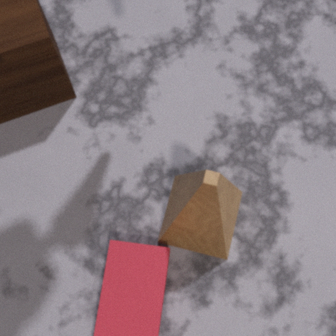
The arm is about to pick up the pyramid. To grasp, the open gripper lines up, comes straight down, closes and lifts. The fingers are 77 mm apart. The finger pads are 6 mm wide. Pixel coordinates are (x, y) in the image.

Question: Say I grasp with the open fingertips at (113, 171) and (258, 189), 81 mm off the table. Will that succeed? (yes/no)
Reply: yes
